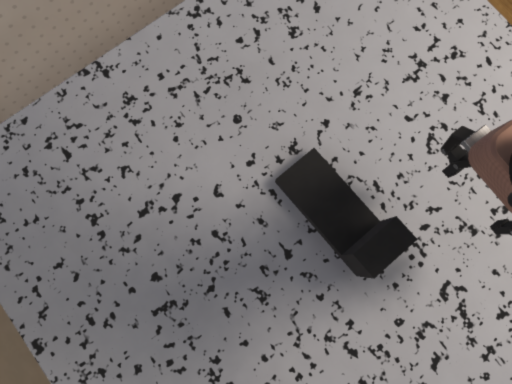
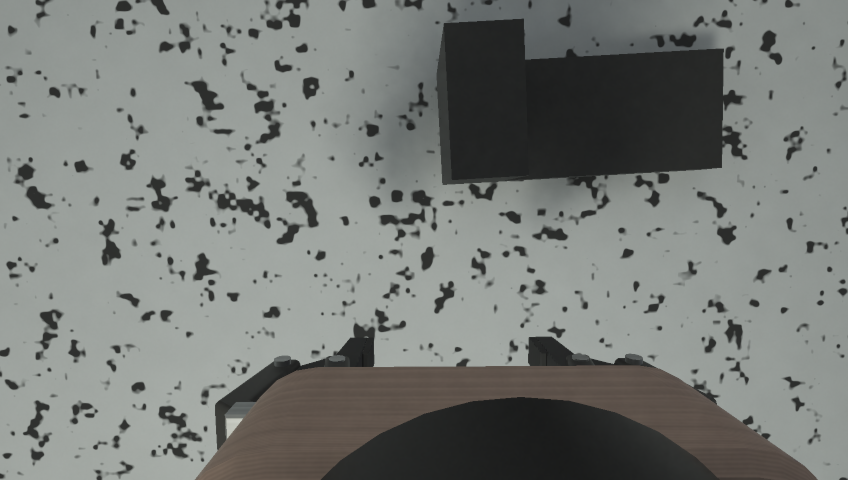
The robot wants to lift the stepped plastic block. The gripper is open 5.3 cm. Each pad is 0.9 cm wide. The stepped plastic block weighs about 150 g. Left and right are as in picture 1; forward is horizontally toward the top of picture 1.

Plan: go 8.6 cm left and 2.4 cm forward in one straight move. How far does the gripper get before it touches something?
All the way
